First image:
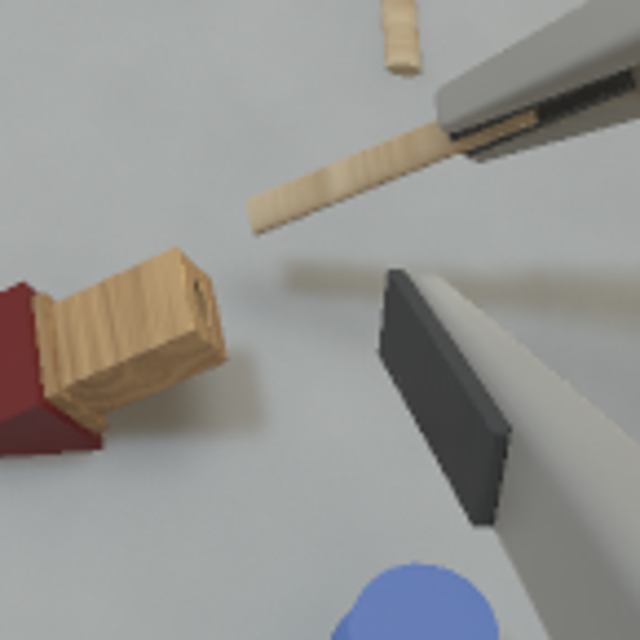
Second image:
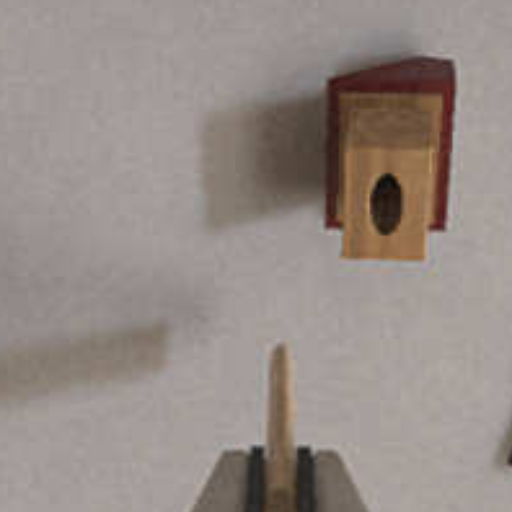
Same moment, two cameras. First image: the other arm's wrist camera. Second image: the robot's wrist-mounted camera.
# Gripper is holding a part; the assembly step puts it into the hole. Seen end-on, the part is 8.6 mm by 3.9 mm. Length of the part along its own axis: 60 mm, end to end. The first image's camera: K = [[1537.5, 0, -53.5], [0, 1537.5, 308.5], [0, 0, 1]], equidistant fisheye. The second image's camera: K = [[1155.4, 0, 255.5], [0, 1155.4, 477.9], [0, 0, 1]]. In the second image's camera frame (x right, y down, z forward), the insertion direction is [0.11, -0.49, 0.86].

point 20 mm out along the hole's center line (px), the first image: (302, 258)
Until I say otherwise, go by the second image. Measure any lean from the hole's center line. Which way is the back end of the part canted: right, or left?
It's canted right.
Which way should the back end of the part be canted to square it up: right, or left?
It should be canted left.
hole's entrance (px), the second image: (386, 205)
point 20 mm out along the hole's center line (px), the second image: (384, 246)
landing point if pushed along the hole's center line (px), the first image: (220, 232)
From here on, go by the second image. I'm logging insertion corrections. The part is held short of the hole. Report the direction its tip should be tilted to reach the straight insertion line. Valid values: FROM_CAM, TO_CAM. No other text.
TO_CAM
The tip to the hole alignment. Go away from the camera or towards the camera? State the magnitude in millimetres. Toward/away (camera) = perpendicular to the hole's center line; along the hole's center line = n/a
27.0 mm towards
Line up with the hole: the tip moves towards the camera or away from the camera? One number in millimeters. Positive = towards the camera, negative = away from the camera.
27.0
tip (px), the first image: (253, 217)
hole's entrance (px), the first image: (203, 303)
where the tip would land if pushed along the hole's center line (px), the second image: (285, 351)
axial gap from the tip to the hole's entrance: 7.3 mm
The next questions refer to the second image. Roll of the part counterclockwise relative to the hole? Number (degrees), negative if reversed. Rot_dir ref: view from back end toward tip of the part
0
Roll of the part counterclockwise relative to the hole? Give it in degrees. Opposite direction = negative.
0
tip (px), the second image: (281, 369)
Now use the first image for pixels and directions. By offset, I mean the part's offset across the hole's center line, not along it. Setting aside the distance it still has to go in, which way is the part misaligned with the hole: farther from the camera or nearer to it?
Farther
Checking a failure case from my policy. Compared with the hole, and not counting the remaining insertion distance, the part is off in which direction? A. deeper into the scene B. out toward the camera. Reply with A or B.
A
